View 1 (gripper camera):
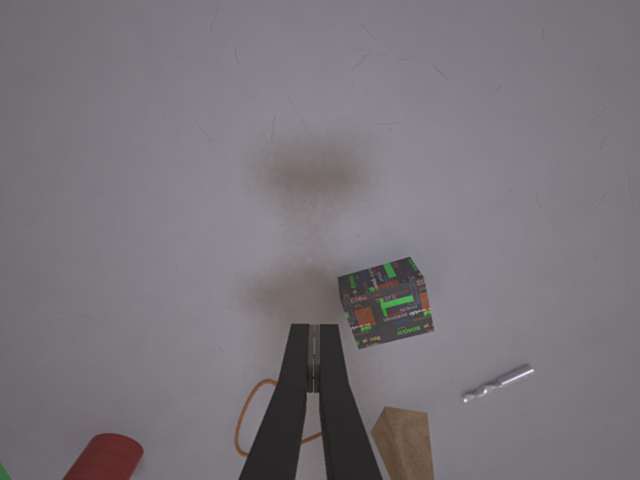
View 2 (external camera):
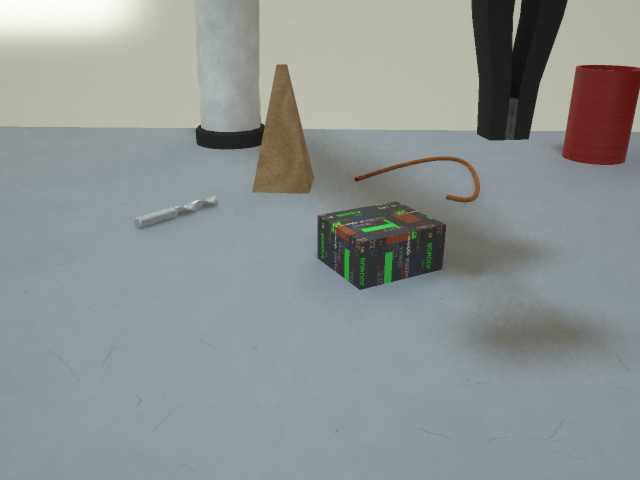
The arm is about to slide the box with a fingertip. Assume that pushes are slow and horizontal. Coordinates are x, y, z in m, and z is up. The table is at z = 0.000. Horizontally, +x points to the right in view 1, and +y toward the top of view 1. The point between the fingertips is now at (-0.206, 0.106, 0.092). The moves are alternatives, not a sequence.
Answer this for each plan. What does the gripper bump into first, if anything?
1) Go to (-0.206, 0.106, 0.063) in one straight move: Nothing
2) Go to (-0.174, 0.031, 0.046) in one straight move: Nothing
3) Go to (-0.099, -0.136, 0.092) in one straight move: The pyramid
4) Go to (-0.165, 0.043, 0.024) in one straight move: The box
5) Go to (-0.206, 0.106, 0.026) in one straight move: Nothing
